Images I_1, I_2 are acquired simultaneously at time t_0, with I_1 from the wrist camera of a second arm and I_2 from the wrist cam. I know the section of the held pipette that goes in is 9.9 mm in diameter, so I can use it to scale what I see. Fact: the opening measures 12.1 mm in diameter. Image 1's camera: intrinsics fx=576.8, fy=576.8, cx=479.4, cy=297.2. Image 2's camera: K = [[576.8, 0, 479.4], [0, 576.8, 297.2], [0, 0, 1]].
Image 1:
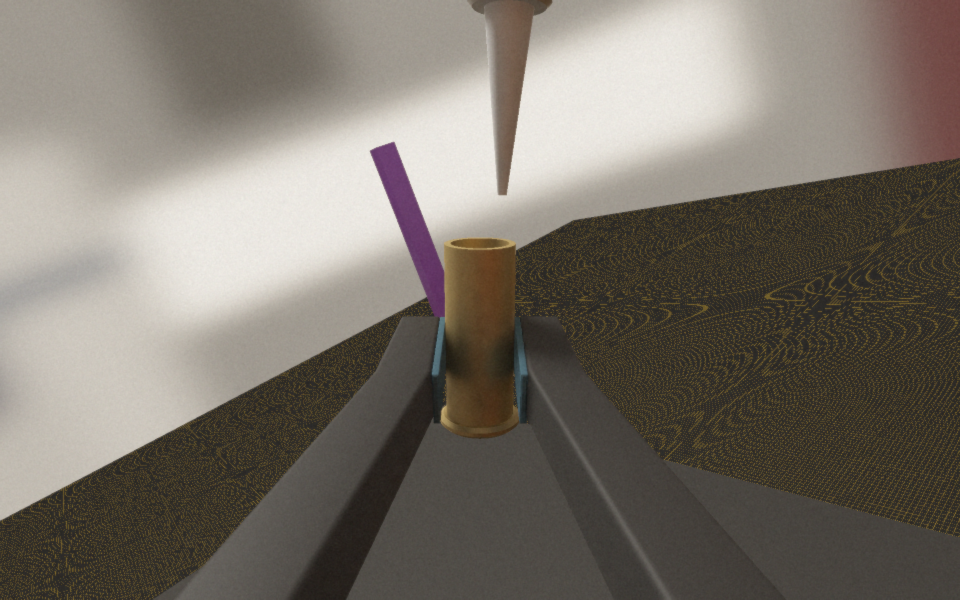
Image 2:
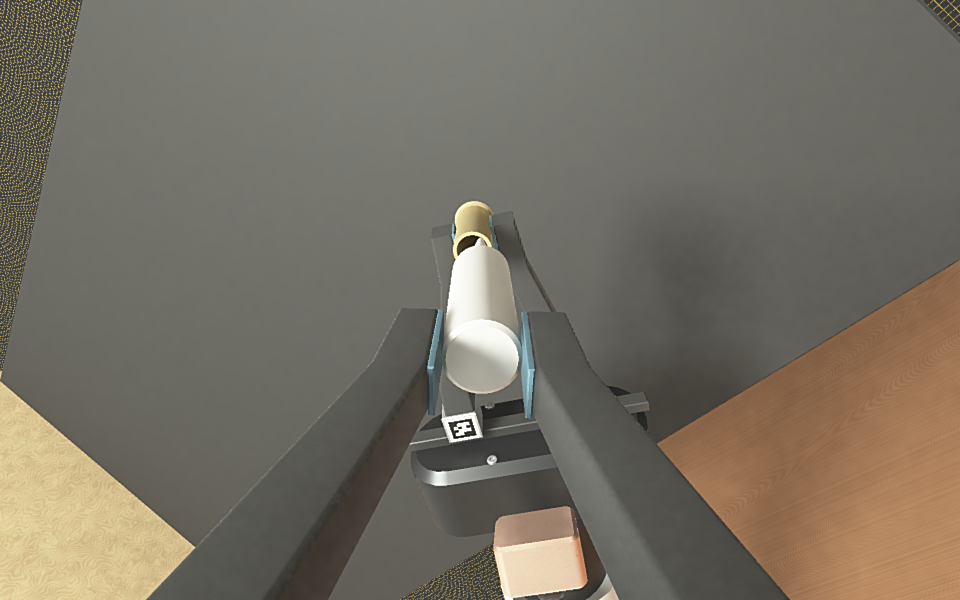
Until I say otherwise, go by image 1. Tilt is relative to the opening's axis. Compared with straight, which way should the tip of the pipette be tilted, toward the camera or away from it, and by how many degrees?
Away from the camera, 4°

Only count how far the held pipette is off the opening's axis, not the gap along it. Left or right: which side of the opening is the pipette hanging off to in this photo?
right

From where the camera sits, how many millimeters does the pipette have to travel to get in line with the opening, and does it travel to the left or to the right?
4.5 mm, to the left

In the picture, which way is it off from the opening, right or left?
right

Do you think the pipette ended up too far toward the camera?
No

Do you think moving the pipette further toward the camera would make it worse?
No

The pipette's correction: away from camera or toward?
Toward the camera.

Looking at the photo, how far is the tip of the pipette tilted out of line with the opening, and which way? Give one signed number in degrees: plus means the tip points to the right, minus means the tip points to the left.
-2°

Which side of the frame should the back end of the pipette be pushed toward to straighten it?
Left
